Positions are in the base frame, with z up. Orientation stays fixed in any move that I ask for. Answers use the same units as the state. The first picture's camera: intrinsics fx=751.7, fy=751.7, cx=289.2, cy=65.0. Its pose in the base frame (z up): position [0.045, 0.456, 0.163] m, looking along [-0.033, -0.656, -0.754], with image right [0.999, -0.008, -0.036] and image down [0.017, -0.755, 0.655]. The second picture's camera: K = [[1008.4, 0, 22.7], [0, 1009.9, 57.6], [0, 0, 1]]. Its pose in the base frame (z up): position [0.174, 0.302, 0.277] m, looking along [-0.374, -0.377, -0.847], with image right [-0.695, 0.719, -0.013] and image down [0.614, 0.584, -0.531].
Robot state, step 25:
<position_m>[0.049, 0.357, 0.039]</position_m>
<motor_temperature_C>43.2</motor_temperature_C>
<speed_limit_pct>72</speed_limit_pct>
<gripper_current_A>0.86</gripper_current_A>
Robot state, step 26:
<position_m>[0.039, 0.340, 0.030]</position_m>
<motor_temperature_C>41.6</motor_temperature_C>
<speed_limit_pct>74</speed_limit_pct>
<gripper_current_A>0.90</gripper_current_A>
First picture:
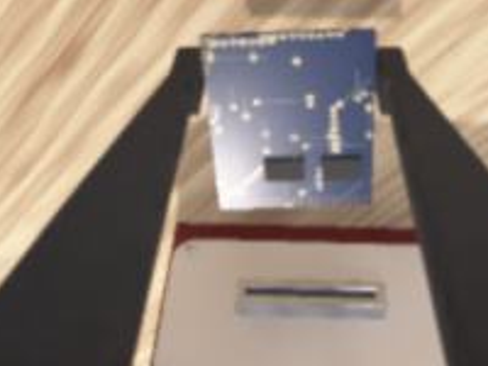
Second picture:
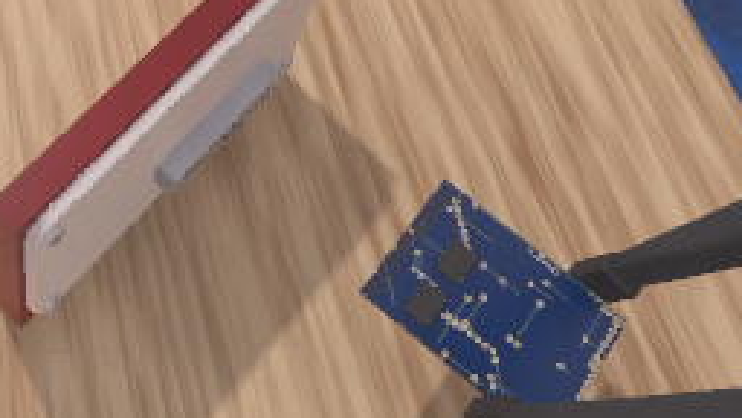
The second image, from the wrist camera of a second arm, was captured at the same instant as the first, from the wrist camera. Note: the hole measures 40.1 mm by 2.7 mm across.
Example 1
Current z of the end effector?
0.030 m
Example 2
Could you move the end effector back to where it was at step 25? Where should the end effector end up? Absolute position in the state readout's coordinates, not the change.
[0.049, 0.357, 0.039]
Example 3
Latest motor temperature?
41.6 C
